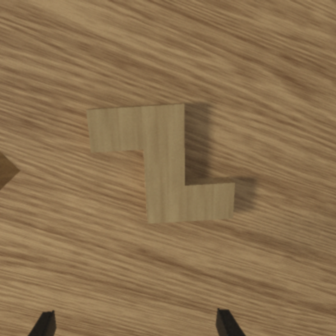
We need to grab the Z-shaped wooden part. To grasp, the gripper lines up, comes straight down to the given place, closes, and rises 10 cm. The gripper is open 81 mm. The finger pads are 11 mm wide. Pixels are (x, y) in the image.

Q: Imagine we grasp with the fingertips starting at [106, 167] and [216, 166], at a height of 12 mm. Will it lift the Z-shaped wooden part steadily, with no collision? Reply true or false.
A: true
